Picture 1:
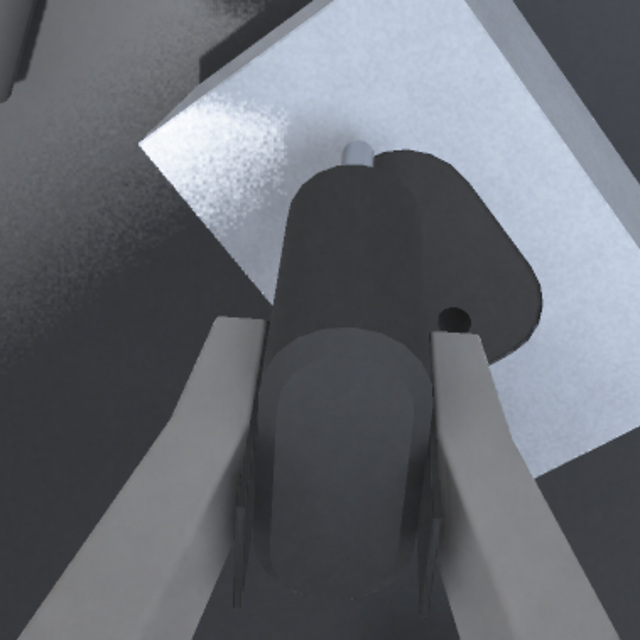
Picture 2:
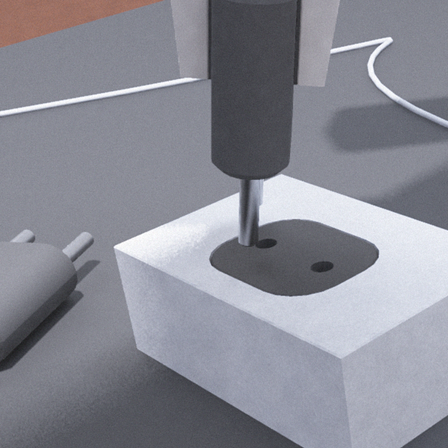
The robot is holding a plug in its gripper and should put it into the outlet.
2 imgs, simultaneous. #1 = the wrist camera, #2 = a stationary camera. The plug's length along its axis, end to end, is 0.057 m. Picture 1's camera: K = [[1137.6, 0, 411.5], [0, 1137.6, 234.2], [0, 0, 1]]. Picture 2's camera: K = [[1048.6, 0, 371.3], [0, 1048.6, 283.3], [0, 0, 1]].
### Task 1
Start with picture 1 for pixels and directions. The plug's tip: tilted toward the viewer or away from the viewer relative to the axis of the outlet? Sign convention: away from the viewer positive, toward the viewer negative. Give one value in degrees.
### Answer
0
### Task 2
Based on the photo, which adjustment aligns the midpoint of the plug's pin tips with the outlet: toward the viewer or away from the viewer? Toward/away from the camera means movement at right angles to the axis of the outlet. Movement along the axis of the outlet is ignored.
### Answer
Away
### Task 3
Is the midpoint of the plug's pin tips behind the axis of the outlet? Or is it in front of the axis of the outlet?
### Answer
In front
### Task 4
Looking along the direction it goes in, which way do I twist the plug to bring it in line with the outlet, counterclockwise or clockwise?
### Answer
Twist it 42° counterclockwise.
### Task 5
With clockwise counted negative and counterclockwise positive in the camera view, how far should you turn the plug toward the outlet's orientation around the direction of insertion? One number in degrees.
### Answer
+42°
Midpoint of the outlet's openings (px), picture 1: (416, 273)
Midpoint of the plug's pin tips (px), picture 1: (353, 215)
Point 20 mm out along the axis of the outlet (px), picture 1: (395, 342)
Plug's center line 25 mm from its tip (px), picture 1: (348, 310)
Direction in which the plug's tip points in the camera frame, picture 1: [-0.02, -0.48, 0.88]
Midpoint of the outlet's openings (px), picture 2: (293, 254)
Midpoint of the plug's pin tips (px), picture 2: (250, 223)
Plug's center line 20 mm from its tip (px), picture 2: (253, 141)
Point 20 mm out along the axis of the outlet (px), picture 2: (281, 170)
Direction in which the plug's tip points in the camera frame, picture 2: [-0.08, 0.86, 0.51]
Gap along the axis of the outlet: 4.2 mm
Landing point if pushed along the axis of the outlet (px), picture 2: (253, 239)
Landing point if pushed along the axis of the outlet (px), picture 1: (358, 203)
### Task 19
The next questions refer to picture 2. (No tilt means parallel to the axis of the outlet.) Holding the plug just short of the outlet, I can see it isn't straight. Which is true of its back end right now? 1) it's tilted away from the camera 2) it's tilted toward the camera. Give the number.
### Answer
2
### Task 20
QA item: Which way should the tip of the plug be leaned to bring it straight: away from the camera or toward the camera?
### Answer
The tip should be leaned 4° toward the camera.
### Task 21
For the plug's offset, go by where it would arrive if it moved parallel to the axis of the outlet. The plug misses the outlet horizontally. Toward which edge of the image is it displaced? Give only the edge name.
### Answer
left
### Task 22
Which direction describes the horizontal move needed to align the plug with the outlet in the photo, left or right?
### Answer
Right
